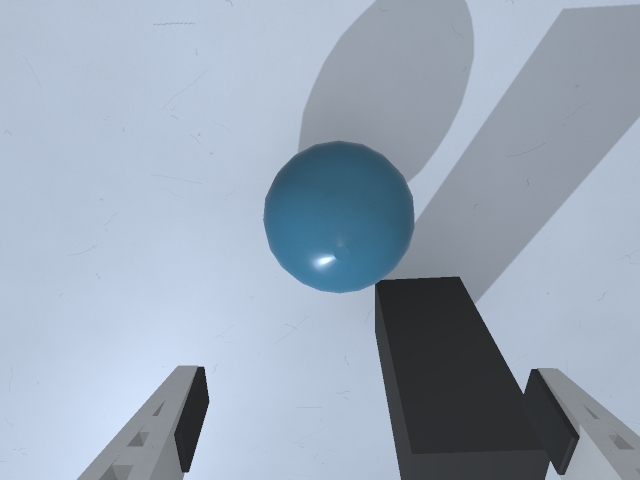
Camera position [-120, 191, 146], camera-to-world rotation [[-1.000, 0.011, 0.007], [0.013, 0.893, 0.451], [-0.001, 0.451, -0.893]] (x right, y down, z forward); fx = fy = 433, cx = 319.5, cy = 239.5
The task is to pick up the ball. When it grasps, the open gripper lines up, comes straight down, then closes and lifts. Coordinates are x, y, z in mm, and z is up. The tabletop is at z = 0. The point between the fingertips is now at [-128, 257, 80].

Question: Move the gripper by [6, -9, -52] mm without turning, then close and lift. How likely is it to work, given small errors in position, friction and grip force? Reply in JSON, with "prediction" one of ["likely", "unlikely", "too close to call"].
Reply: {"prediction": "likely"}

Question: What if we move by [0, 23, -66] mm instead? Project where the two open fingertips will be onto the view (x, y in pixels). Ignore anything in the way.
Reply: [257, 294] and [436, 295]

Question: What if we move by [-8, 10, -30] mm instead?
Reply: [266, 328] and [500, 330]

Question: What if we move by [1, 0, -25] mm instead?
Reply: [225, 310] and [478, 312]

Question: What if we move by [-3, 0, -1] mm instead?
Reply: [220, 381] and [536, 383]

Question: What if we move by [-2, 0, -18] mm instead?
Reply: [234, 326] and [501, 328]

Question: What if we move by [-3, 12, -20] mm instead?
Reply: [243, 362] and [495, 364]
